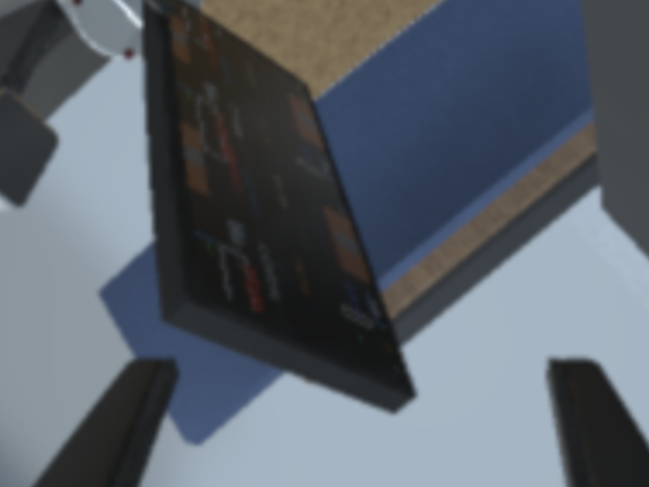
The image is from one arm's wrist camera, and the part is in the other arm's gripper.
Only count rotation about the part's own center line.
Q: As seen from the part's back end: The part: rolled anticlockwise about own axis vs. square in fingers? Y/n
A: No

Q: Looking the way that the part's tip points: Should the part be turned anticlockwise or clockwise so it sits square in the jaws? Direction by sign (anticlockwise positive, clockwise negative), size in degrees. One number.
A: 15

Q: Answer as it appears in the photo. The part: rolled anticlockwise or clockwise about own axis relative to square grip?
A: Anticlockwise

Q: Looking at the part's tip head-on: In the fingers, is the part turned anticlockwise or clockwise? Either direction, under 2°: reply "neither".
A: Anticlockwise
